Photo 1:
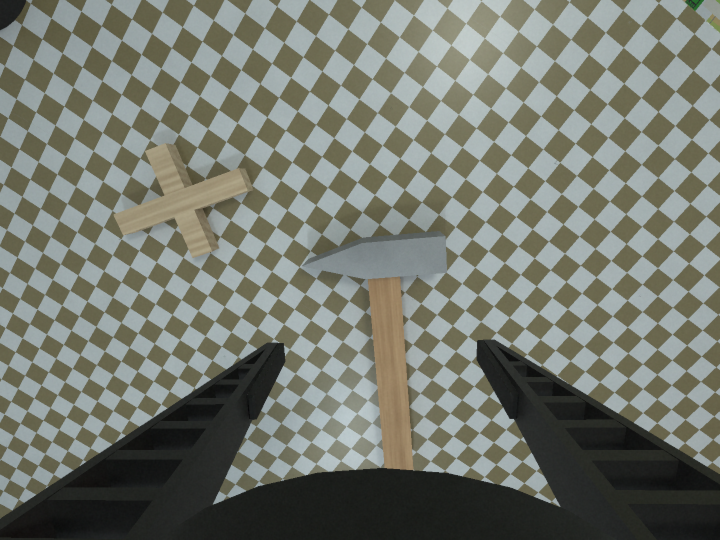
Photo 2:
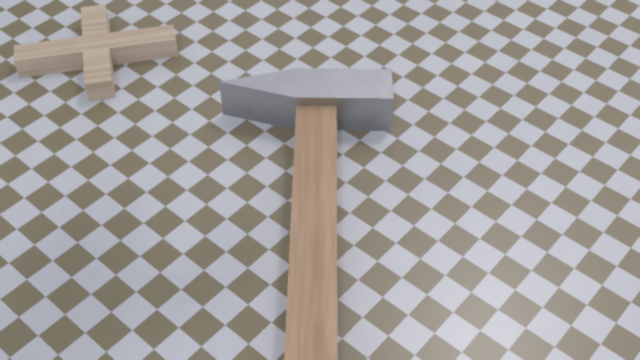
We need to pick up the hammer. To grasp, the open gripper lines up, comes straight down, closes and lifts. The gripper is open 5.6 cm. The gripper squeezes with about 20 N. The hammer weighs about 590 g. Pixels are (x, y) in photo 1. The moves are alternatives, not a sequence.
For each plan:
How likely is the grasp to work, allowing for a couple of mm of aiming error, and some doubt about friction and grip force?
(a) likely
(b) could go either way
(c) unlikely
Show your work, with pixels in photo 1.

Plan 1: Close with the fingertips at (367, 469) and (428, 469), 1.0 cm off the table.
Way in: clear.
The fingers overlap it by 1.1 cm from their tips.
They only catch its edge, so the first finger pushes it aside.
Answer: c

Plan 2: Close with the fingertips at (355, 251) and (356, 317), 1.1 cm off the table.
Way in: a finger hits the hammer at (358, 254).
Answer: c

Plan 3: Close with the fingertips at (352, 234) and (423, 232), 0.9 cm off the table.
Way in: a finger hits the hammer at (428, 239).
Answer: c
